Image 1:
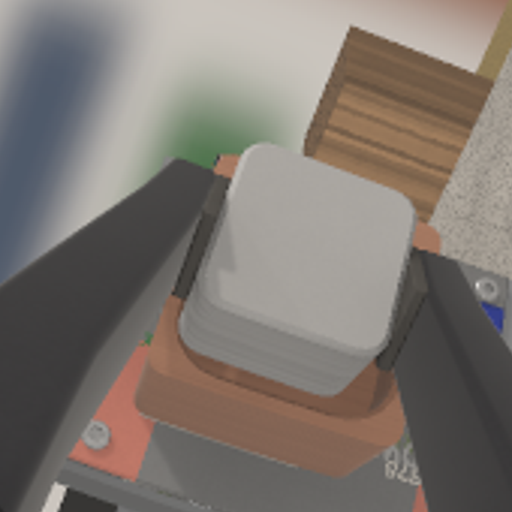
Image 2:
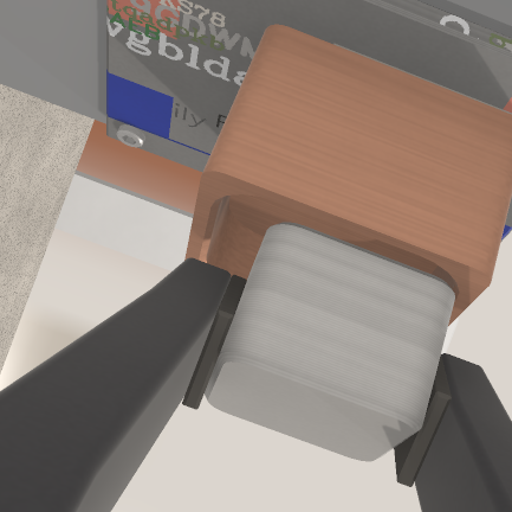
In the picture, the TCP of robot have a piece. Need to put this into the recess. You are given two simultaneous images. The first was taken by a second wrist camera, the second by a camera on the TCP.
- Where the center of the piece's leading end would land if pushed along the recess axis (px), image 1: (280, 299)
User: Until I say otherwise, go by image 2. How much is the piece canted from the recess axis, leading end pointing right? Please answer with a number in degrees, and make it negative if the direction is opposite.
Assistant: 0
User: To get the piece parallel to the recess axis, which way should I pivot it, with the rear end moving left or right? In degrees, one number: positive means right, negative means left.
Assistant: 0
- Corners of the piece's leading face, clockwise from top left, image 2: (279, 216), (457, 284), (403, 340), (251, 283)
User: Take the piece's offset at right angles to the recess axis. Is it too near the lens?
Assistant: Yes
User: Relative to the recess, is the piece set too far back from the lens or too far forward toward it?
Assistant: Too far forward toward the lens, 2.0 mm.
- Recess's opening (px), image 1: (305, 294)
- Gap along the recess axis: 0.2 mm
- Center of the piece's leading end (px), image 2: (347, 283)
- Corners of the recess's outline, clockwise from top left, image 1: (233, 169), (424, 239), (384, 427), (168, 355)
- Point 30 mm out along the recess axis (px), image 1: (360, 214)
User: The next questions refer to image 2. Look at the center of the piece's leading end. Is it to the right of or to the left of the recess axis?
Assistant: Right
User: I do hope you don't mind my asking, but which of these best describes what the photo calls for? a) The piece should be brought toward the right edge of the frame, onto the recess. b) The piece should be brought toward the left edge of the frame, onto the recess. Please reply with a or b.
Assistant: b
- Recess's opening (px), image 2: (320, 278)
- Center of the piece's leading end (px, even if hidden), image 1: (280, 298)
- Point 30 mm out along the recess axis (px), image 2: (257, 465)
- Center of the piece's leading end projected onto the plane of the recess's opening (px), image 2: (347, 282)
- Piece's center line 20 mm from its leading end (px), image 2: (307, 406)
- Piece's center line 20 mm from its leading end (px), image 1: (312, 247)
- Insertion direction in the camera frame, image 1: [-0.29, 0.56, 0.78]
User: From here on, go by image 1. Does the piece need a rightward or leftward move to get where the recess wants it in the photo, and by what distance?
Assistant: Rightward, 4.3 mm
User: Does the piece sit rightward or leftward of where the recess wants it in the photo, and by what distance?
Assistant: Leftward, 4.3 mm
